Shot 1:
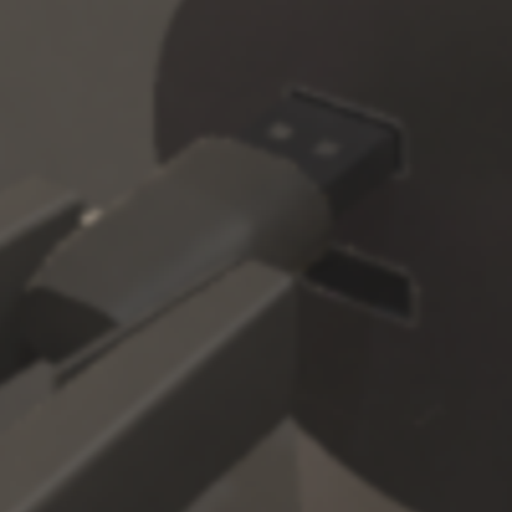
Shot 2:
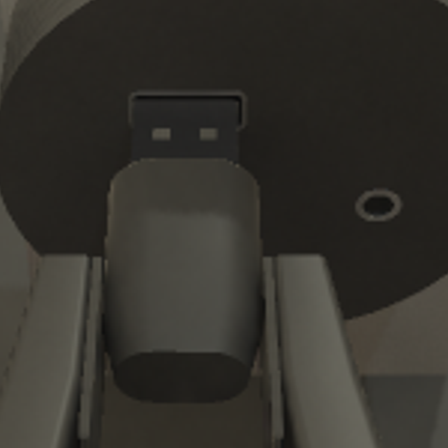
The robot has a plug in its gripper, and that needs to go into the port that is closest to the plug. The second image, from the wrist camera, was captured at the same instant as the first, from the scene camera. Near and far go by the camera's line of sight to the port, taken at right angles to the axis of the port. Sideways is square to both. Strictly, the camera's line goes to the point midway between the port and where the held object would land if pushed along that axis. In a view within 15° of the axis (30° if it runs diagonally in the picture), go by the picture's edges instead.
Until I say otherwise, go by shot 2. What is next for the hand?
It's lined up and straight, so guide it straight in.
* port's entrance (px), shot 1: (346, 131)
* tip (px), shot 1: (342, 132)
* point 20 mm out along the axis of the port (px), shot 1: (211, 237)
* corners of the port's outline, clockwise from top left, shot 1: (289, 87), (401, 126), (404, 175), (292, 135)
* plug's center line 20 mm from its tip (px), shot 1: (206, 238)
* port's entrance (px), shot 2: (187, 111)
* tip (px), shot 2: (185, 113)
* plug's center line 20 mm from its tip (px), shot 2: (183, 242)
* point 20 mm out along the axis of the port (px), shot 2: (187, 240)
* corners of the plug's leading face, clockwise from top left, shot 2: (133, 98), (237, 99), (236, 127), (134, 126)
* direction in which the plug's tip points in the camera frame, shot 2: [0.01, -0.63, 0.77]
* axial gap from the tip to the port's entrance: 0.2 mm
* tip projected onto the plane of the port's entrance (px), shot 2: (185, 112)
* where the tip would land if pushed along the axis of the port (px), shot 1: (343, 131)
